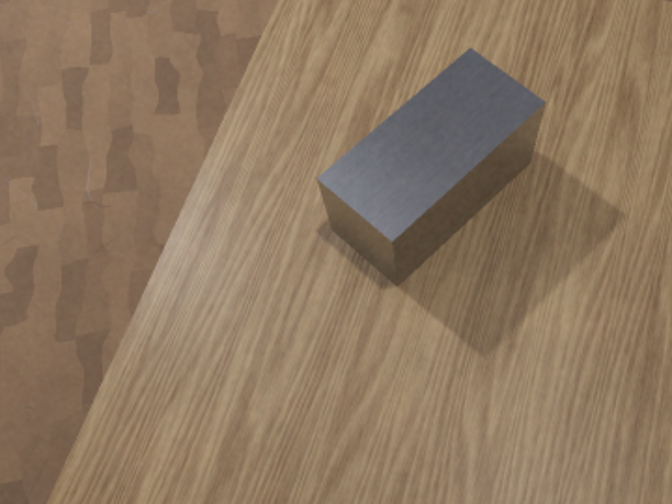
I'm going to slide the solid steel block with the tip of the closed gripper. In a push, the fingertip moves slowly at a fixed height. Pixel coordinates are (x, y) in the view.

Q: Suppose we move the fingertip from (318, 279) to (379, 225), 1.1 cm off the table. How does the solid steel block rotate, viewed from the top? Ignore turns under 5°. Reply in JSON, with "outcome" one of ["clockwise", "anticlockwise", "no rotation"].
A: {"outcome": "no rotation"}
